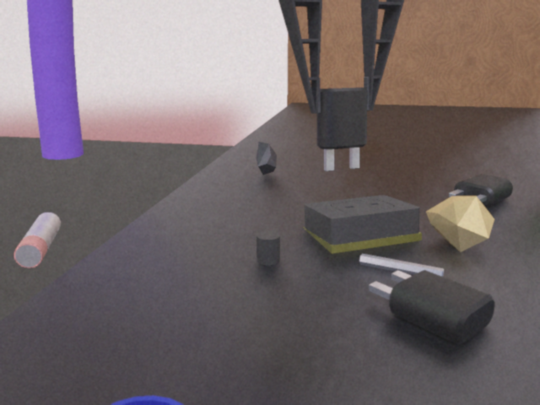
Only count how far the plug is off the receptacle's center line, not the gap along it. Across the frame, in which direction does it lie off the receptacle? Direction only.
left
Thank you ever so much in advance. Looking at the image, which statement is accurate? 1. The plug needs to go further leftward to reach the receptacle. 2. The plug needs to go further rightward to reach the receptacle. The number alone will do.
2
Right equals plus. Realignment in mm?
15.6 mm
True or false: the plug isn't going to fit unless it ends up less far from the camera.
False
